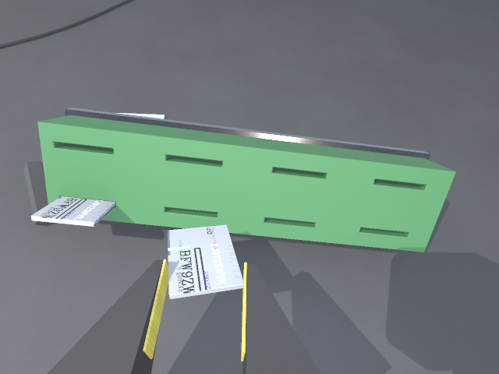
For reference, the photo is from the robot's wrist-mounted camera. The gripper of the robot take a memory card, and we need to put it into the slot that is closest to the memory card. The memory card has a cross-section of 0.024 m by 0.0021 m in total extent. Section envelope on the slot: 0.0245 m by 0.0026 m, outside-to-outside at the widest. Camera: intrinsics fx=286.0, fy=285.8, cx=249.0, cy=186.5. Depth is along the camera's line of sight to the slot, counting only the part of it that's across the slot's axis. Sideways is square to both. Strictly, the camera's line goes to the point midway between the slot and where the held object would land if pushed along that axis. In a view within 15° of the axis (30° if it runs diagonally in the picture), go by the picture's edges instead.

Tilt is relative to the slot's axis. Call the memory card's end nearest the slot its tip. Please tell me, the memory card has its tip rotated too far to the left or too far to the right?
Too far to the left.
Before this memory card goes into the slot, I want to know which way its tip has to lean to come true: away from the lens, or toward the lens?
Away from the lens
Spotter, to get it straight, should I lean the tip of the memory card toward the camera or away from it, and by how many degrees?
Away from the camera, 6°
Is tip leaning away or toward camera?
toward
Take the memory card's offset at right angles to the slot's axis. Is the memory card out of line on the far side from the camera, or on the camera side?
On the camera side, 2.0 mm.
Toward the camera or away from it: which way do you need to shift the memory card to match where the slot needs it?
Away
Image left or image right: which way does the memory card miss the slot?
Image right
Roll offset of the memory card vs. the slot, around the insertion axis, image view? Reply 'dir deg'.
ccw 4
